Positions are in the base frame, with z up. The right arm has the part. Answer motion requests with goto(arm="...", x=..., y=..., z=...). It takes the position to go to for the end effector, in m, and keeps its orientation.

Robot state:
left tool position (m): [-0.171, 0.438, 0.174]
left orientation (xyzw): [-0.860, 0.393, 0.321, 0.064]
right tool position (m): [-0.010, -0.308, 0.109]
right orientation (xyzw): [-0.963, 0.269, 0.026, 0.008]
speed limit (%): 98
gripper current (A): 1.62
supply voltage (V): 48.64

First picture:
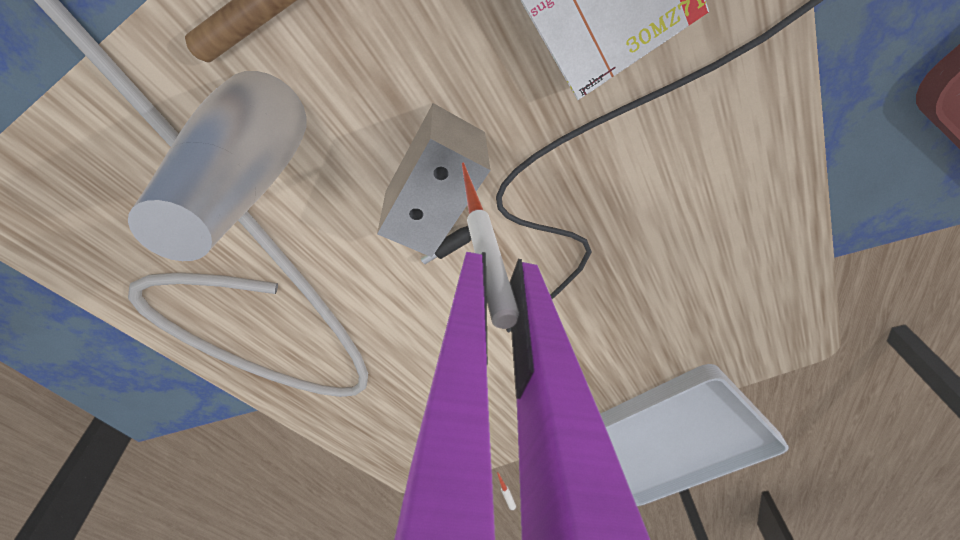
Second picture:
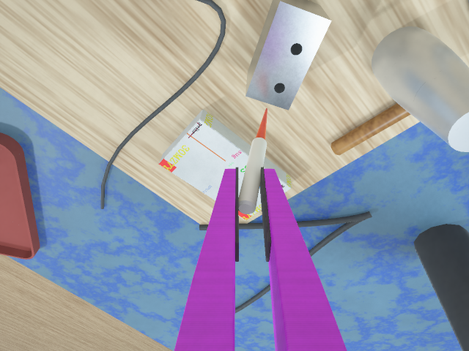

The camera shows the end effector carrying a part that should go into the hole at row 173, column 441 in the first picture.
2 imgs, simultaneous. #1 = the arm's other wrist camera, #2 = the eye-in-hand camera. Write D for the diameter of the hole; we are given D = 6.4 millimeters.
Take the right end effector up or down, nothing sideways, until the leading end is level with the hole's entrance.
goto(arm="right", x=-0.010, y=-0.308, z=0.102)
